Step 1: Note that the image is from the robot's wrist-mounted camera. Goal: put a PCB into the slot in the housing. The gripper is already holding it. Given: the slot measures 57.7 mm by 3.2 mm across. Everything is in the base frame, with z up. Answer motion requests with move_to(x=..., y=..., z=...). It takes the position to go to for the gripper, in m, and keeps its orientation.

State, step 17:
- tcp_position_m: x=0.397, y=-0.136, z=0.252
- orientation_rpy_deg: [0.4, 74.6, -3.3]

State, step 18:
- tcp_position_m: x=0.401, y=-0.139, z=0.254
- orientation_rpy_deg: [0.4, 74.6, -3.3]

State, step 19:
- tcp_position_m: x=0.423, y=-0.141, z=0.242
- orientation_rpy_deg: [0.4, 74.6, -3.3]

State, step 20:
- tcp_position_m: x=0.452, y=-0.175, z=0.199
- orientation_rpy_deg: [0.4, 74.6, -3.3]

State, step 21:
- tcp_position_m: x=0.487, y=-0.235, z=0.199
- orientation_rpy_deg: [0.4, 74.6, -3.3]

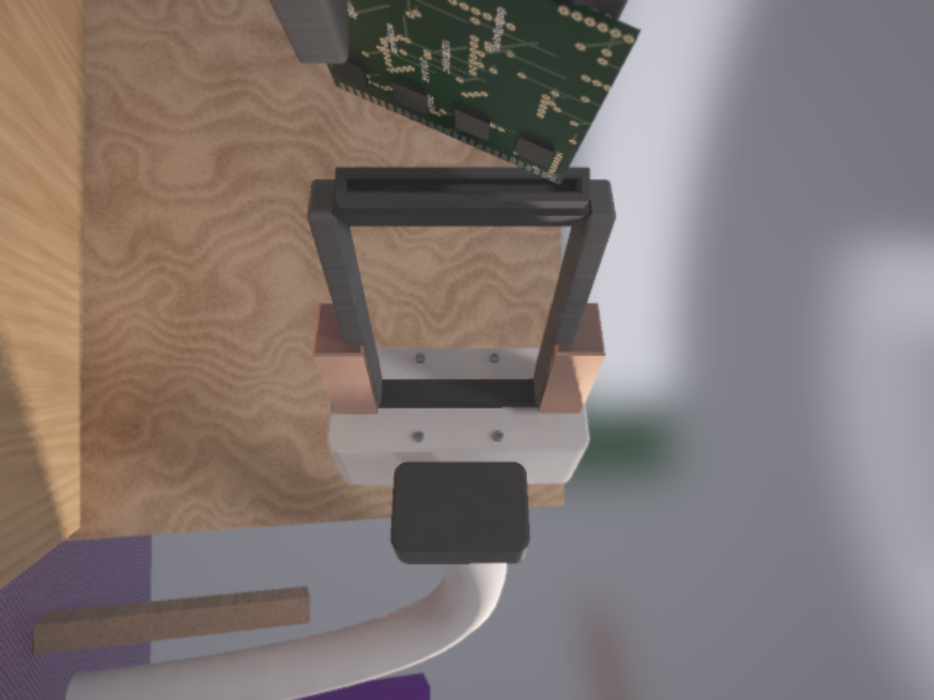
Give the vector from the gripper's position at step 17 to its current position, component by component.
x=0.090, y=-0.099, z=-0.053
